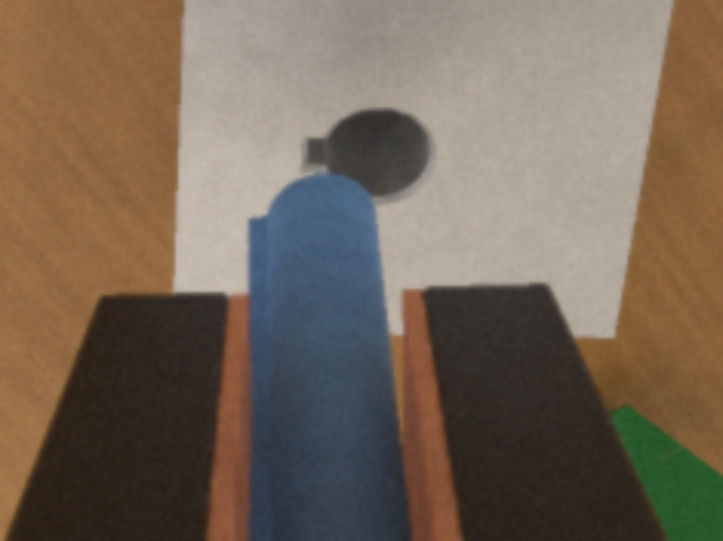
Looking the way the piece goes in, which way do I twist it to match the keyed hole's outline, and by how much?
Clockwise, 12.1°
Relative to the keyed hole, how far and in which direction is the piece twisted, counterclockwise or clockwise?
It's twisted 12.1° counterclockwise.
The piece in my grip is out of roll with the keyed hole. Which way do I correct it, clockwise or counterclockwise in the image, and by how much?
Clockwise, by 12.1°.
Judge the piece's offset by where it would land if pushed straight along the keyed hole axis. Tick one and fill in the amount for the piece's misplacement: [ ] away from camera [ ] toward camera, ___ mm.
Toward camera, 2.3 mm
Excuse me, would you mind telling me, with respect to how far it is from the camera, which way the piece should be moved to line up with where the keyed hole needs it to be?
Farther from the camera
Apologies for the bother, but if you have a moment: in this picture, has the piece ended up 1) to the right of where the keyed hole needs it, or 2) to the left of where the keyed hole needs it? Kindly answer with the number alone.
2
